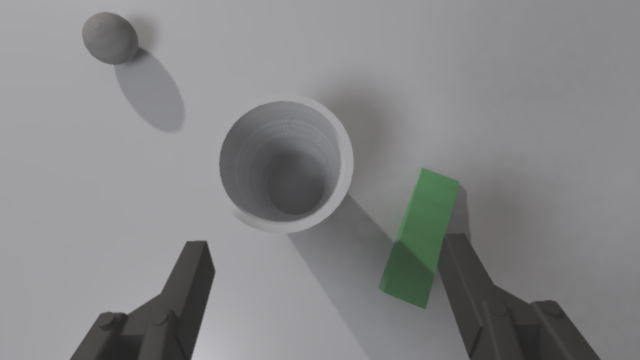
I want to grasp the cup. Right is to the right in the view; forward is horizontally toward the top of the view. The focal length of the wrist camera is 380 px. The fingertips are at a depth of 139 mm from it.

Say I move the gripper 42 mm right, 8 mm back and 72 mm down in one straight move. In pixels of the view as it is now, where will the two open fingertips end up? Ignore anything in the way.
(325, 266) and (478, 262)

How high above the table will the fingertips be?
22 mm

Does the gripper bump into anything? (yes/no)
no

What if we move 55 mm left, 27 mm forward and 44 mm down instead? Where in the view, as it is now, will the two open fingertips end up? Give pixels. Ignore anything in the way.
(129, 198) and (298, 193)

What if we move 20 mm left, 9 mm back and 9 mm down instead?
(164, 279) and (381, 273)
